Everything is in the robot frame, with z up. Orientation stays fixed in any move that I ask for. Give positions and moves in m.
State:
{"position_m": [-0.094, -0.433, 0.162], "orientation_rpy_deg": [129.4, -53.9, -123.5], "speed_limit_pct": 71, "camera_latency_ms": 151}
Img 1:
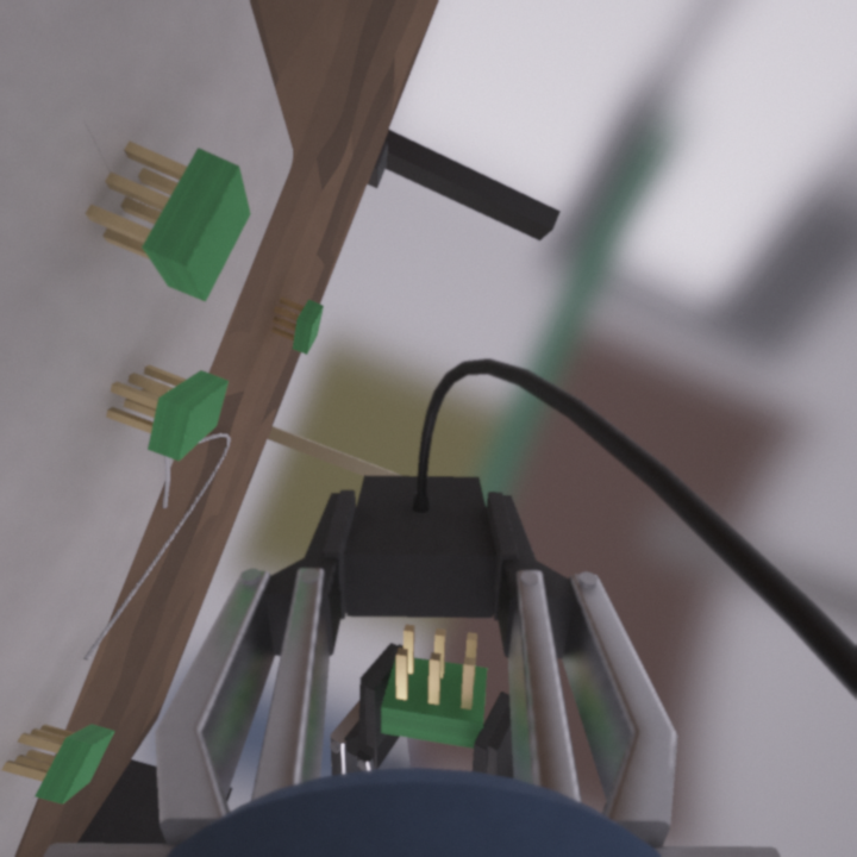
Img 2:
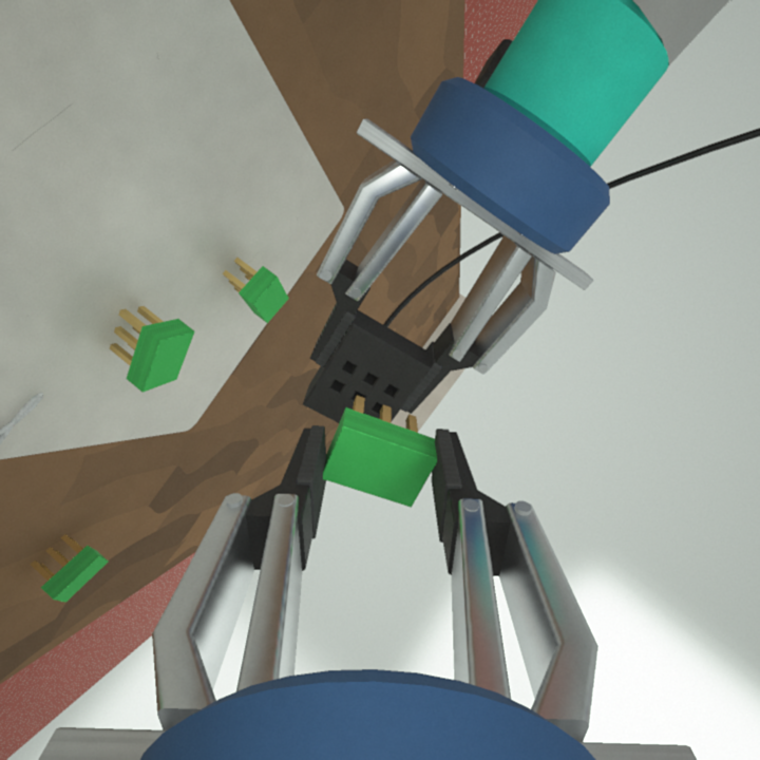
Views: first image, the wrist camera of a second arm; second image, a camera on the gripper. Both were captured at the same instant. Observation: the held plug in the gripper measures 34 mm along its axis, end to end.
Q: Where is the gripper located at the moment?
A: [-0.094, -0.433, 0.162]
